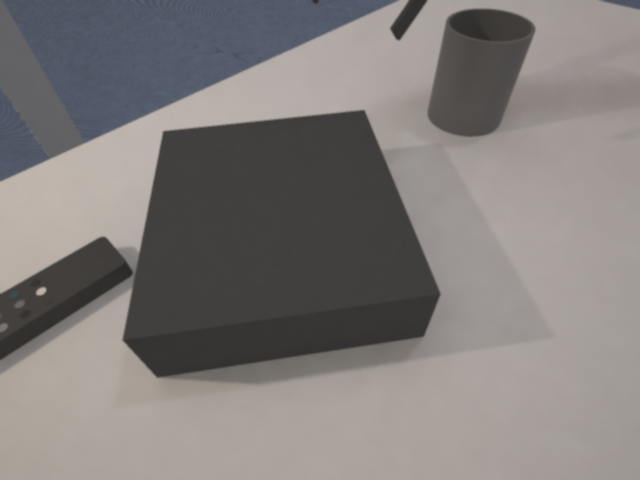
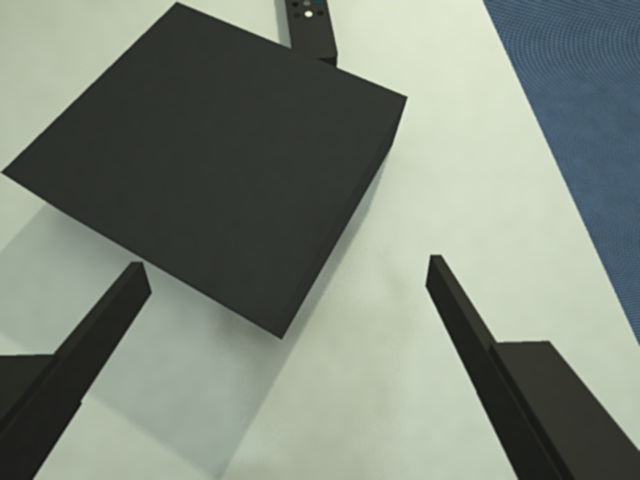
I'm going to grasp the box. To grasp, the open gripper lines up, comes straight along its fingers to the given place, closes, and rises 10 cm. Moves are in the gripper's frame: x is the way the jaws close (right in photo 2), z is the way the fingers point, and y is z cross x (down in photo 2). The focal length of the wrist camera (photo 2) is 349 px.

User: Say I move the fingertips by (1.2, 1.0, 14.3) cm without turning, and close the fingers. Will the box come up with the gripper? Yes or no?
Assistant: No
